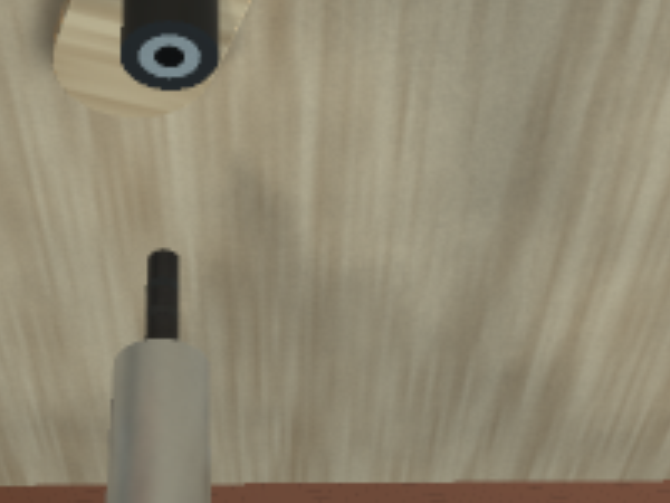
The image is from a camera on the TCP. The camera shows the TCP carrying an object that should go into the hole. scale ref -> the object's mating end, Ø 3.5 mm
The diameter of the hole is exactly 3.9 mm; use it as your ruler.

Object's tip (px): (163, 255)
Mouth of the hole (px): (169, 56)
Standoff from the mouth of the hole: 30.0 mm
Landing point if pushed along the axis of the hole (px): (168, 56)
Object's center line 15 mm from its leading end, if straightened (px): (160, 379)
